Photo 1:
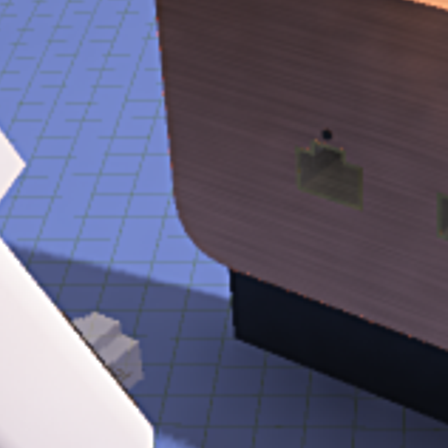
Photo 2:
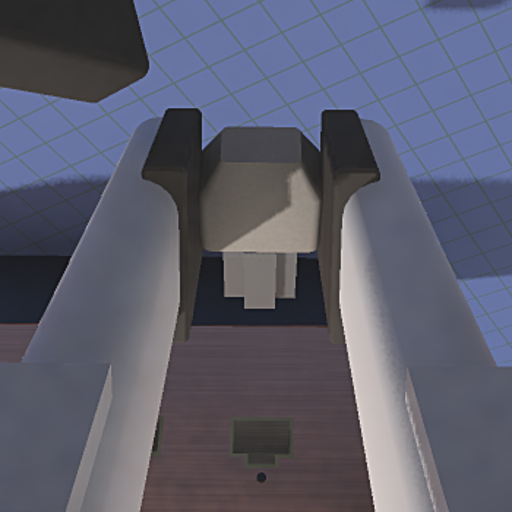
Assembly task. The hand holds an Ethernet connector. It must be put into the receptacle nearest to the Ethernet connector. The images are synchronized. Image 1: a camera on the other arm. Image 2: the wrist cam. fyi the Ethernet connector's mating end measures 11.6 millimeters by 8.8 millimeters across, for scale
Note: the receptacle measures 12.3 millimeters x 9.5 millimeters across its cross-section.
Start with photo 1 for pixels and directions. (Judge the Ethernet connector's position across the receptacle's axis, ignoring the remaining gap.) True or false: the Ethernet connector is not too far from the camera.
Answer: True
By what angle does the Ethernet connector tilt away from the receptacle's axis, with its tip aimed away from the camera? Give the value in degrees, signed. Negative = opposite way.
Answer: 0
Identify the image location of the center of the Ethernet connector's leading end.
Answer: x=112, y=346
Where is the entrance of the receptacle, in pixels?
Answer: x=329, y=178
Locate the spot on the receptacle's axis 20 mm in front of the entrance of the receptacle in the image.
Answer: x=258, y=232
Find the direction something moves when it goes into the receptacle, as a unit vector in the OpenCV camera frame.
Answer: [0.57, -0.58, 0.58]
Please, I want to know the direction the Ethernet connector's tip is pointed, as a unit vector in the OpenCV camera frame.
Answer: [0.57, -0.58, 0.58]
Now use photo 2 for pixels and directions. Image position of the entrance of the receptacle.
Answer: x=261, y=437
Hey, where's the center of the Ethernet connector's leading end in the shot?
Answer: x=259, y=281
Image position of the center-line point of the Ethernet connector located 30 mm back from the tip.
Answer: x=261, y=158
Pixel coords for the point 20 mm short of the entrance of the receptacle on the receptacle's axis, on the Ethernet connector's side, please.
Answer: x=262, y=389
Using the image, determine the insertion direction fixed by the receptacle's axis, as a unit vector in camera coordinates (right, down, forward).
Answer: [-0.01, 0.76, 0.65]
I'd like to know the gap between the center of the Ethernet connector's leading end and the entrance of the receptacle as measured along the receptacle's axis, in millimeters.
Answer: 57.1 mm
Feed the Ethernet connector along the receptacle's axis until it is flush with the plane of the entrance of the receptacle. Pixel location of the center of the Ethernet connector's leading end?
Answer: x=258, y=440
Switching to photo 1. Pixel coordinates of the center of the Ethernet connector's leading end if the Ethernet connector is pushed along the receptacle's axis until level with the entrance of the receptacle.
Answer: x=332, y=175
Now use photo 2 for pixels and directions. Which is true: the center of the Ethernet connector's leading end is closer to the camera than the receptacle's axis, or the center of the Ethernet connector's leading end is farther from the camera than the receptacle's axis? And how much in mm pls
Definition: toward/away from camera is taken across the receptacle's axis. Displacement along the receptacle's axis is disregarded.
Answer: Closer, 0.8 mm
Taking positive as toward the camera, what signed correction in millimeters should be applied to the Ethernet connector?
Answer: -0.8 mm
